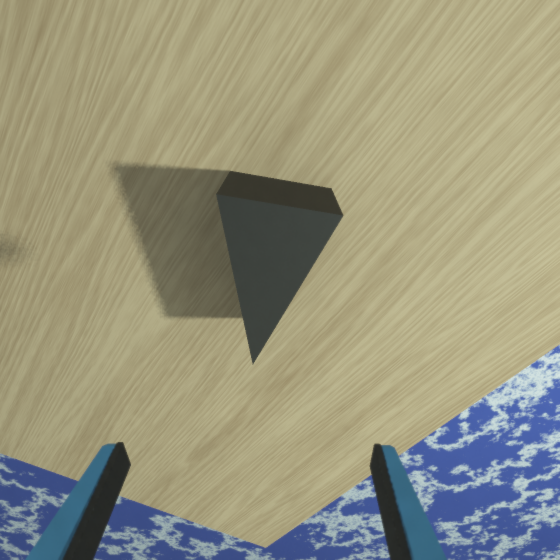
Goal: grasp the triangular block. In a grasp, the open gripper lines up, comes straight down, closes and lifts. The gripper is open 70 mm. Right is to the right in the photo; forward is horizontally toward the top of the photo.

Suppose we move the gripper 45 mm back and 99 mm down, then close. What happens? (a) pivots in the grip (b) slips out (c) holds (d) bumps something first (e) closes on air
c

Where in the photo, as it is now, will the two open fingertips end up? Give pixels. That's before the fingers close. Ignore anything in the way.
(209, 346) and (325, 346)

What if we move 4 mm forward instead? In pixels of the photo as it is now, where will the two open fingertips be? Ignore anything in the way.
(124, 443) and (373, 445)

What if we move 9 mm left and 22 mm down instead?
(125, 392) and (329, 393)
